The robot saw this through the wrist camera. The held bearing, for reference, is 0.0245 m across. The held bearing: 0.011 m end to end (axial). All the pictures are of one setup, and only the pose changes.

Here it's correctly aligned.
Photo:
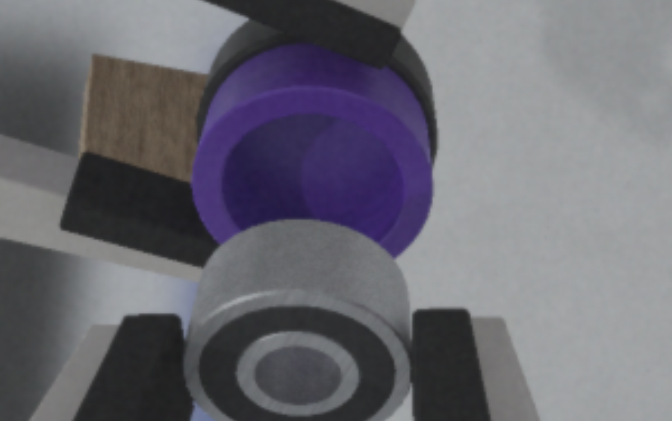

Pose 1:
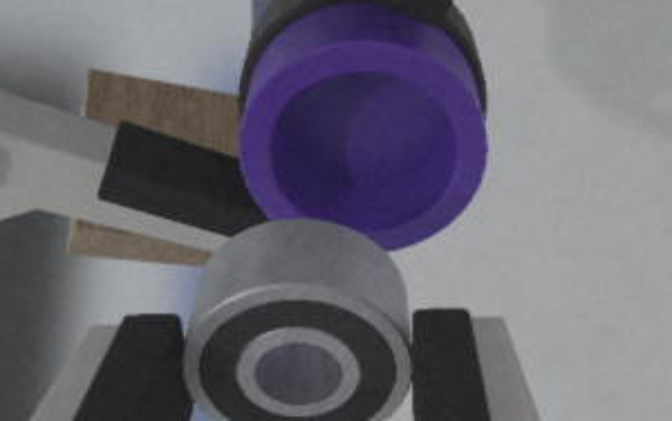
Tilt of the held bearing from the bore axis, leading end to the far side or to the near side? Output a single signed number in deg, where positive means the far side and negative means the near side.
2
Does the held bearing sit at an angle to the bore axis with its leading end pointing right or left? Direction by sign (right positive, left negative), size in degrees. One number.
-1
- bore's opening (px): (364, 159)
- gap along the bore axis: 20.9 mm

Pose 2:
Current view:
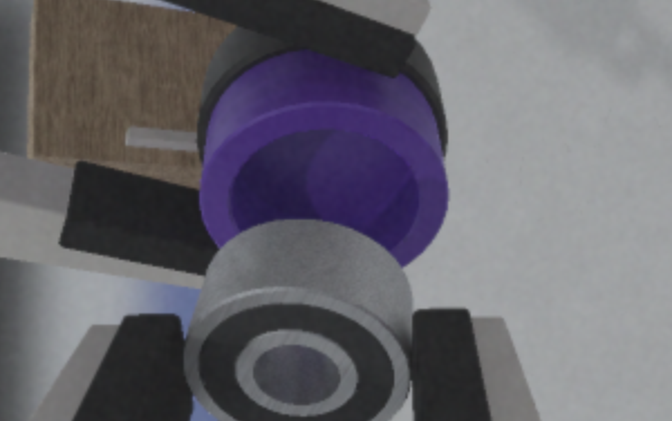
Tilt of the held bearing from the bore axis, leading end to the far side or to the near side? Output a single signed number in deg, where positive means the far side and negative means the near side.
6
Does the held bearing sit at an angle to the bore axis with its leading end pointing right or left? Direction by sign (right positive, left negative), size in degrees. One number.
7
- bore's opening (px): (326, 207)
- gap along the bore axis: 17.5 mm

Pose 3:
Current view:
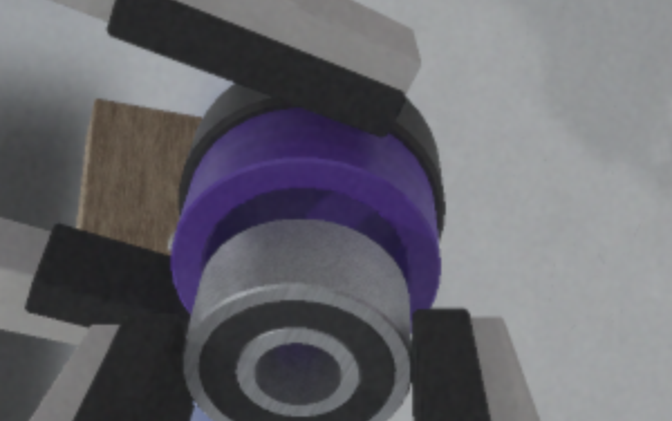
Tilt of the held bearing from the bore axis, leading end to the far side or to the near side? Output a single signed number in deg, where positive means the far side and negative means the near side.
0
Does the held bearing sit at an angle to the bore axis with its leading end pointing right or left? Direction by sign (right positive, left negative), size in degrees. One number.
0
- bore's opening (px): (307, 275)
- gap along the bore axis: 5.5 mm

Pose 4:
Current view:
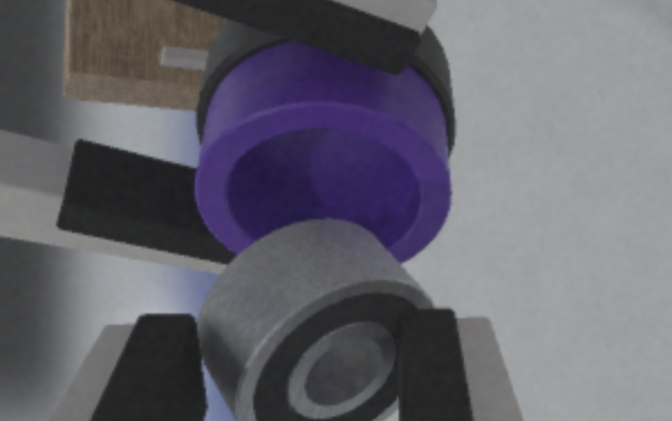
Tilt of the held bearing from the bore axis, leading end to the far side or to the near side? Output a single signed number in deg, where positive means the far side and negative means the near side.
14
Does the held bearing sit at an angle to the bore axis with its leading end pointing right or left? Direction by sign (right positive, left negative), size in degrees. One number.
-28
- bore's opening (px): (324, 203)
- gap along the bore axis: 16.8 mm

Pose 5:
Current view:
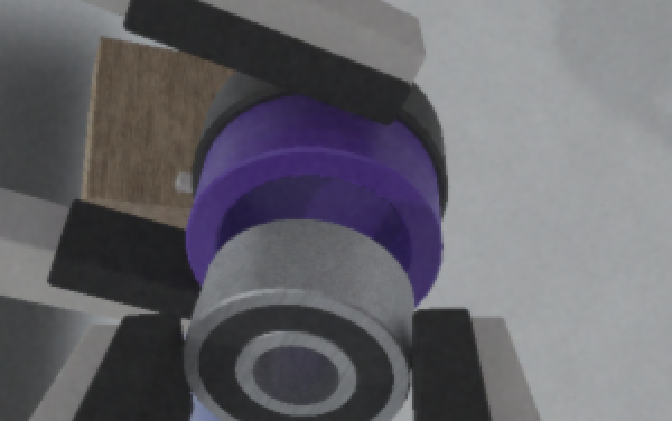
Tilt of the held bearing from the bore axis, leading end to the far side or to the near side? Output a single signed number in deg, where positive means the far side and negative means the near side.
1
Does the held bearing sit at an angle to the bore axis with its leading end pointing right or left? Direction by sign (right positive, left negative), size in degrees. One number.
4
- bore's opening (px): (315, 255)
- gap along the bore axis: 11.0 mm

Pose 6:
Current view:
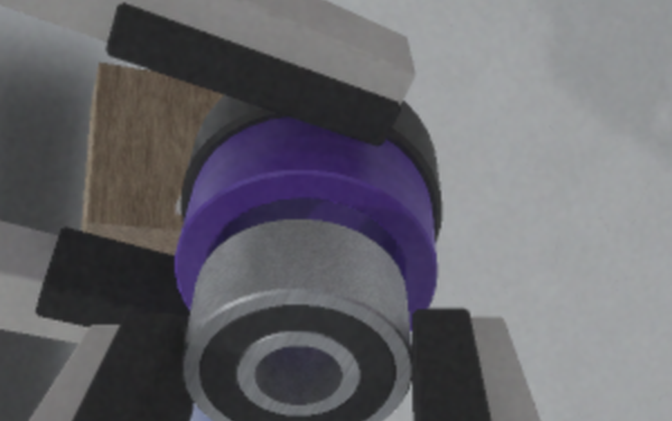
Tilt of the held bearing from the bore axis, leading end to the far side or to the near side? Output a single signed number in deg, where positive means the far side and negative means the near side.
0
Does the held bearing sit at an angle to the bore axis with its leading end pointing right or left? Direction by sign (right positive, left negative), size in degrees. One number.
-2
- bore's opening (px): (307, 280)
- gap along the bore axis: 7.4 mm

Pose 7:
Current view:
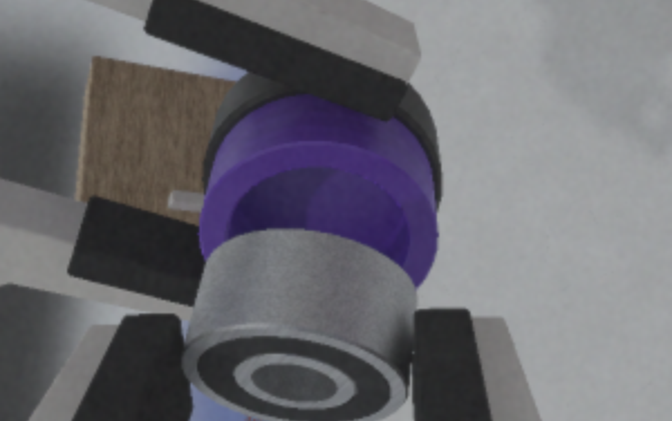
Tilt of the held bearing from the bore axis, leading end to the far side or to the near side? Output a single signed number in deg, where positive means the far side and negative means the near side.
-17
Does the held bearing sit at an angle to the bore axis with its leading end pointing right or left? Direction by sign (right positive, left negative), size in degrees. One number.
5
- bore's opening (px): (319, 244)
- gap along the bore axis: 18.6 mm
